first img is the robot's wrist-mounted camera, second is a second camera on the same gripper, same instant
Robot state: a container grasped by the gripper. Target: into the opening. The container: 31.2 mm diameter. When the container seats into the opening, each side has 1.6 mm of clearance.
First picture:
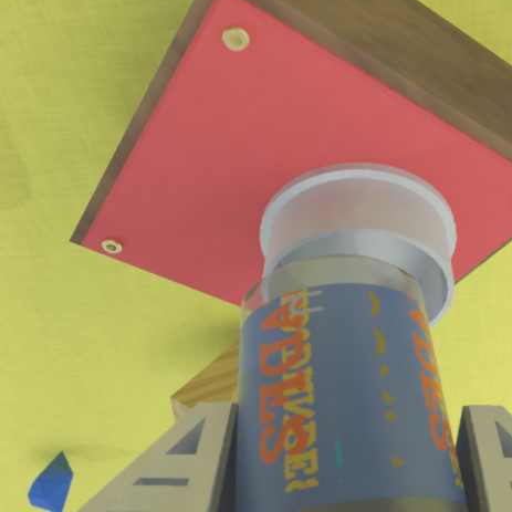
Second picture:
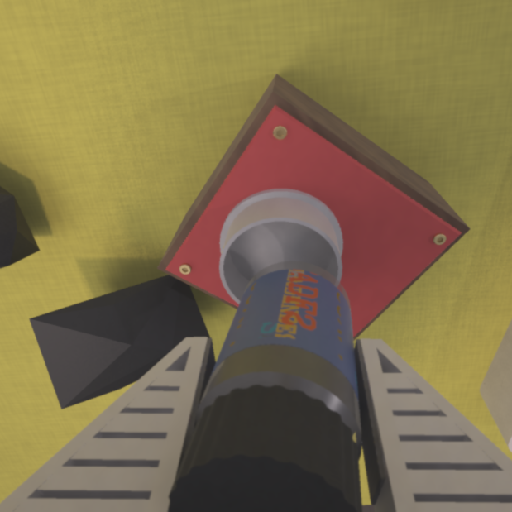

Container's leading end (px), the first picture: (331, 298)
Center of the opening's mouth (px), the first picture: (357, 294)
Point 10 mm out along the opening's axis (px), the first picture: (357, 340)
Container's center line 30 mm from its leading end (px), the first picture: (349, 487)
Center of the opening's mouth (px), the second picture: (280, 271)
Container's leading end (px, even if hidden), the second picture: (296, 305)
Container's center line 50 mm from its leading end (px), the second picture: (269, 487)
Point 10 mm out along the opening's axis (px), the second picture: (280, 293)
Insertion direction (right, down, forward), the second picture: [0.00, -0.43, 0.90]
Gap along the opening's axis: 6.4 mm
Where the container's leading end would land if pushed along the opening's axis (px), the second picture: (295, 290)
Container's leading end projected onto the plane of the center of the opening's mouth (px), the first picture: (333, 269)
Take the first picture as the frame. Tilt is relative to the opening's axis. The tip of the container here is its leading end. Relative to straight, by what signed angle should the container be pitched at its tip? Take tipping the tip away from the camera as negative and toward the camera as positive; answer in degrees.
-7°
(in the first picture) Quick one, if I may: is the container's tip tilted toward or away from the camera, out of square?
Toward
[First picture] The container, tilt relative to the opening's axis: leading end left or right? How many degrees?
Left, 7 degrees
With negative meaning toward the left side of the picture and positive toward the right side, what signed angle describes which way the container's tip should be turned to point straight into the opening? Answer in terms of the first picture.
+7°
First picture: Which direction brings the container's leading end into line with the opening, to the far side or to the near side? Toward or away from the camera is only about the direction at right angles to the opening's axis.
Far side
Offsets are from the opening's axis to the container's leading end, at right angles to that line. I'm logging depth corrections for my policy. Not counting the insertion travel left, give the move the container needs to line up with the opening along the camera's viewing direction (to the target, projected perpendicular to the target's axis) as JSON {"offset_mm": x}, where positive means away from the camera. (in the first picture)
{"offset_mm": 7.3}
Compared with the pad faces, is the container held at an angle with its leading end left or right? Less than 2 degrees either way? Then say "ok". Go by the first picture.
Left
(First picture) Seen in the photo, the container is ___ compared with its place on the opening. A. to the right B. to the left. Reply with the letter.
B
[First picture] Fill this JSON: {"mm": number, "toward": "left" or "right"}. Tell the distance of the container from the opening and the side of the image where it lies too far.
{"mm": 4.7, "toward": "left"}
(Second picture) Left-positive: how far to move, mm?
4.5 mm
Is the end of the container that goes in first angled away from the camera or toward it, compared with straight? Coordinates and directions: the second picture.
away
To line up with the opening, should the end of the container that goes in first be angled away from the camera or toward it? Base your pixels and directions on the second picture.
toward
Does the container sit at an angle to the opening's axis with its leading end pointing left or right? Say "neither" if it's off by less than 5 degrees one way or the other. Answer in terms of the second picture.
Right
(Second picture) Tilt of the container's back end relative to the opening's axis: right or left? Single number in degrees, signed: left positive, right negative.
6
